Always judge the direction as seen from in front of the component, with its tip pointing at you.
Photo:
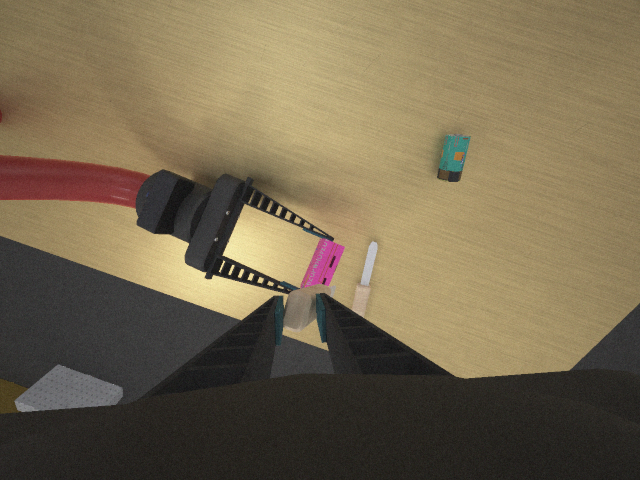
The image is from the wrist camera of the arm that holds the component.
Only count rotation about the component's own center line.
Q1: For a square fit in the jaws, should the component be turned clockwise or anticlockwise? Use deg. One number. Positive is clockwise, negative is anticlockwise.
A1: 20
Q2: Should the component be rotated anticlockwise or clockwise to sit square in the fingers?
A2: Clockwise
